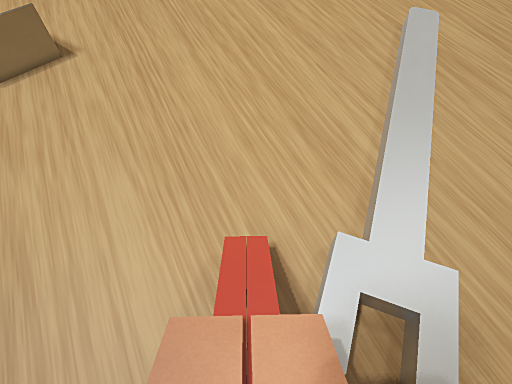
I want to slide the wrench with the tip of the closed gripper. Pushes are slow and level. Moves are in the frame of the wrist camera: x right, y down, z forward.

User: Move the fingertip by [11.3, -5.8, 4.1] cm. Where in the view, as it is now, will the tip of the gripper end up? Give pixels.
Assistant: [437, 139]

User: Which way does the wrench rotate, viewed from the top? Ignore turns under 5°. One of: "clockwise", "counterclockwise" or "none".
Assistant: counterclockwise

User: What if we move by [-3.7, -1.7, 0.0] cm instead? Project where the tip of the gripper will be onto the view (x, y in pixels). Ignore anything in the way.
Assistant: [167, 211]

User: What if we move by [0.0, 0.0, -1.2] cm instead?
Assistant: [245, 254]

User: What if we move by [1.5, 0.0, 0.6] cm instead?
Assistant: [277, 246]

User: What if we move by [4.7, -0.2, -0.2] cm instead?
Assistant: [349, 244]
